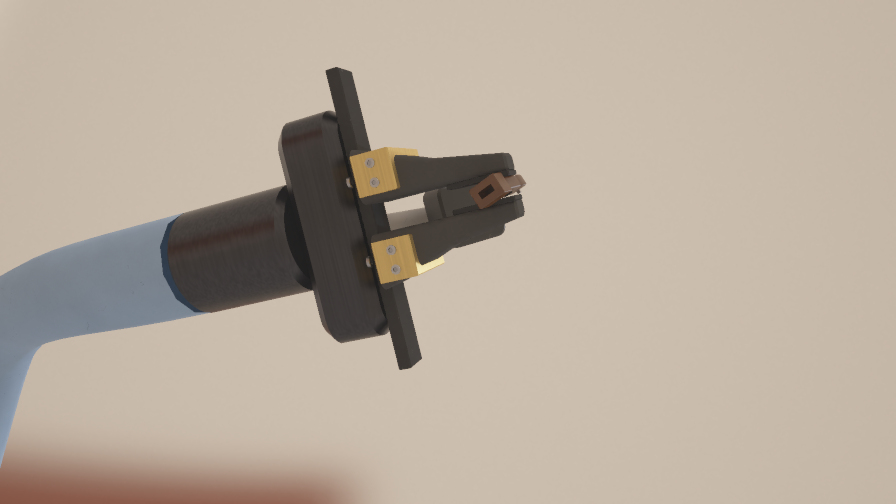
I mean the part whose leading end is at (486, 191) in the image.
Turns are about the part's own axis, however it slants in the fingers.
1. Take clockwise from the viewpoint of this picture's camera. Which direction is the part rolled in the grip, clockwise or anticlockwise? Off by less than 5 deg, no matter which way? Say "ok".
Anticlockwise

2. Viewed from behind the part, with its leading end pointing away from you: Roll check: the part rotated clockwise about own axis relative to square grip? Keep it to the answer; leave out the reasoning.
Yes

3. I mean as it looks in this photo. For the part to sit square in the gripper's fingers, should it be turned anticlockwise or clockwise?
Clockwise

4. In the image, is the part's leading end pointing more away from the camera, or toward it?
Toward
